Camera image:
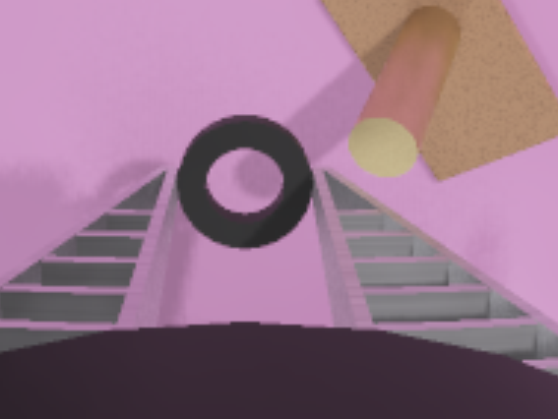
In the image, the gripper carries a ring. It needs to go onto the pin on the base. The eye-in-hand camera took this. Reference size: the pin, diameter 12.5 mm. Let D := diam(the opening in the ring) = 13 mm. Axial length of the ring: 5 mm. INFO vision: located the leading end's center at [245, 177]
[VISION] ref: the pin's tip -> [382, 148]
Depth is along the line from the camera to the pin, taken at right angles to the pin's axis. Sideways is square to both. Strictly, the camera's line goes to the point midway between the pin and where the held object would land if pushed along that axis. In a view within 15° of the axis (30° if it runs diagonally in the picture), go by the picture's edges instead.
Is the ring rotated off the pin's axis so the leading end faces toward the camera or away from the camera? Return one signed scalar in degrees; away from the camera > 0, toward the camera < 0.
25

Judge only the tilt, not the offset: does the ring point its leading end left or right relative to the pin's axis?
Left

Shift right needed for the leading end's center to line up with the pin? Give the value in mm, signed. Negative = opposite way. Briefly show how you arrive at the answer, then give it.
Leading end at [245, 177], pin at [382, 148]
Gap along the axis ≈ 12.6 mm
Pushed straight on, it lands at [269, 138]
Its miss has a component of 104.1 px left
Scale that way ≈ 5.63 px/mm
Offset = 104.1 / 5.63 = 18.5 mm
Final answer: 18.5

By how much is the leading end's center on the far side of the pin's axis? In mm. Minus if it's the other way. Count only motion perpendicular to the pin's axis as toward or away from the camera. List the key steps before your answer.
Leading end at [245, 177], pin at [382, 148]
Gap along the axis ≈ 12.6 mm
Pushed straight on, it lands at [269, 138]
Its miss has a component of 44.5 px away from the camera
Scale that way ≈ 4.48 px/mm
Offset = 44.5 / 4.48 = 9.9 mm
Final answer: 9.9

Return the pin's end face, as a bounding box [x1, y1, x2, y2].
[348, 117, 417, 177]

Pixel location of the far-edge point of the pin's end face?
[368, 172]

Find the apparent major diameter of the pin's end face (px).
71

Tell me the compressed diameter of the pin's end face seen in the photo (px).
57

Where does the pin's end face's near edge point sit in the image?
[397, 122]

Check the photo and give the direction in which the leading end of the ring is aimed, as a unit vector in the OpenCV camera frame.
[0.00, -0.16, 0.99]

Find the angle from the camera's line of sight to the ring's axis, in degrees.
18

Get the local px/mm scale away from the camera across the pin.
4.6
